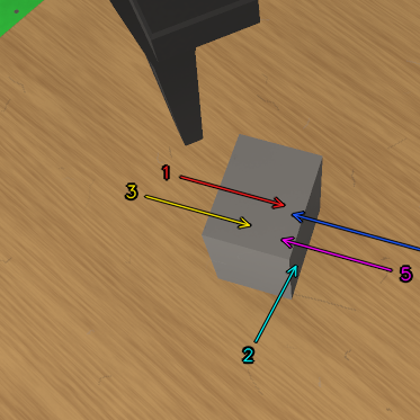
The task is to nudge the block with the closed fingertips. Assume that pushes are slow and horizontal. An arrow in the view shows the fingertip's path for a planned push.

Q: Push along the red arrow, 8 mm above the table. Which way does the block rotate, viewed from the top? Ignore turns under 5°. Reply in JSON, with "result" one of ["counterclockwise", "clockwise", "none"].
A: {"result": "clockwise"}

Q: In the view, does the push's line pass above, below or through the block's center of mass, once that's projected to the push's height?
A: Above it

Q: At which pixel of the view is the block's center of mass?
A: (266, 221)

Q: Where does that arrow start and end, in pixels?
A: From (180, 177) to (283, 205)
